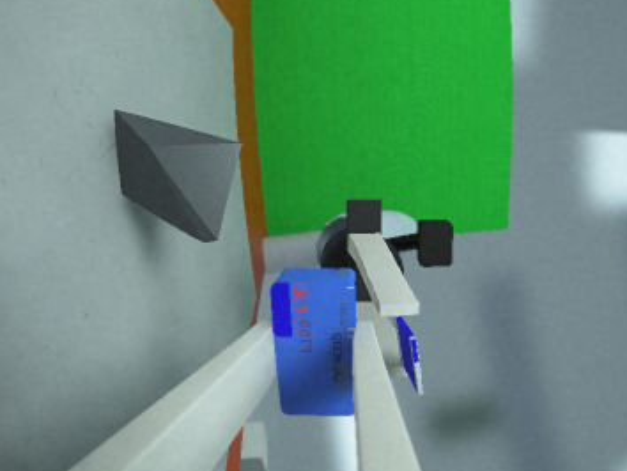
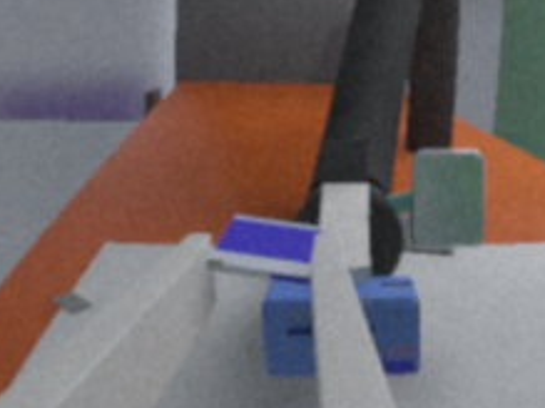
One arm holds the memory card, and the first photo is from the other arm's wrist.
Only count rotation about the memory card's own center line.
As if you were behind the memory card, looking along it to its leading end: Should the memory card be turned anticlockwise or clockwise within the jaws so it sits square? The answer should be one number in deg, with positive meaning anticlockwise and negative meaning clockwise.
9
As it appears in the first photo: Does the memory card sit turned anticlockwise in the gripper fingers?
Yes
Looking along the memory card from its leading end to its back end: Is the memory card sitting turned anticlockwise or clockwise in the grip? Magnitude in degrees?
Anticlockwise, 9 deg
